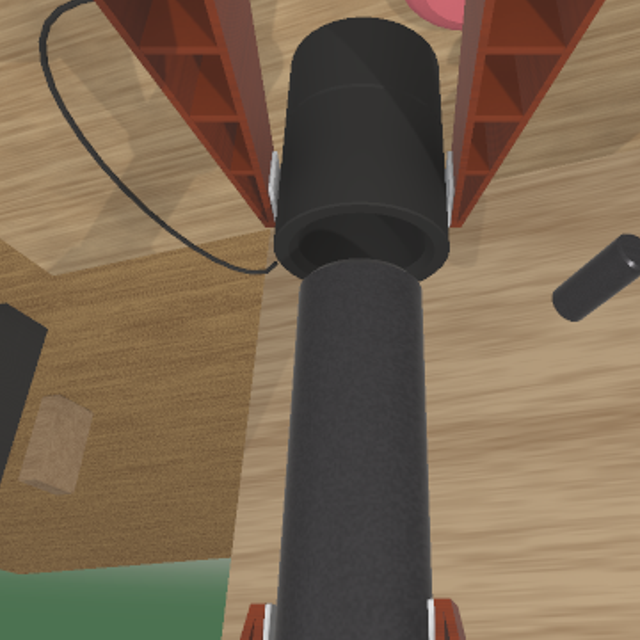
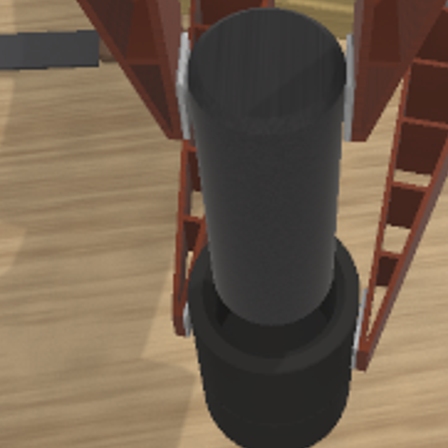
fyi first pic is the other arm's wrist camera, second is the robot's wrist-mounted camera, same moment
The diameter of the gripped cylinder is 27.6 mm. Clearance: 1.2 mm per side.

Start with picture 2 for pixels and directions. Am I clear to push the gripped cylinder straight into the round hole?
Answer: Yes. It's lined up and straight, so slide it straight in.
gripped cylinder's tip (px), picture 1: [360, 284]
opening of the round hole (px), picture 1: [361, 252]
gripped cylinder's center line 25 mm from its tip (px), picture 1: [358, 392]
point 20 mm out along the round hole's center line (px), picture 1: [360, 332]
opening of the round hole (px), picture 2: [274, 288]
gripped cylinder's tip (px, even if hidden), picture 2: [273, 272]
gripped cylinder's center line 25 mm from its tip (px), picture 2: [271, 217]
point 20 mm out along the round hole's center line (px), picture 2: [272, 248]
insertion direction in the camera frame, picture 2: [-0.01, 0.62, 0.78]
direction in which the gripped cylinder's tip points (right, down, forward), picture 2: [-0.01, 0.62, 0.78]
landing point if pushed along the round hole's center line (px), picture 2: [273, 288]
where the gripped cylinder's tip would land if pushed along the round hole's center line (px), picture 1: [361, 252]

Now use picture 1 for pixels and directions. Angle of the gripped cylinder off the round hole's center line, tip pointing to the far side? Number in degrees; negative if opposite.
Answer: 0
